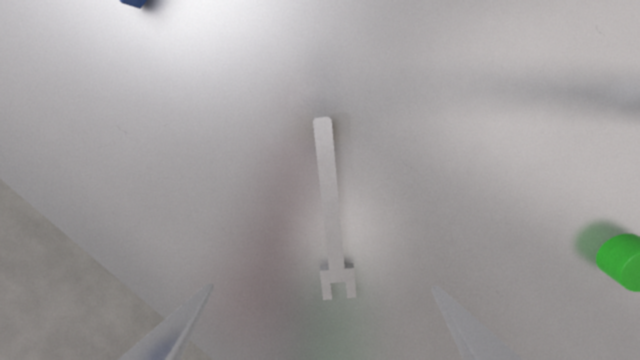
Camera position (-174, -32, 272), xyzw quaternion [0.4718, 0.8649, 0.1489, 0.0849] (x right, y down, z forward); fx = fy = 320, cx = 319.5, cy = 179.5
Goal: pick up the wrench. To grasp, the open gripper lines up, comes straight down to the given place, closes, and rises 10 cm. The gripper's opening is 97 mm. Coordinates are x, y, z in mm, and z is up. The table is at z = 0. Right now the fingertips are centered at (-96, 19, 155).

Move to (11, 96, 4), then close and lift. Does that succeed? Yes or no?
No
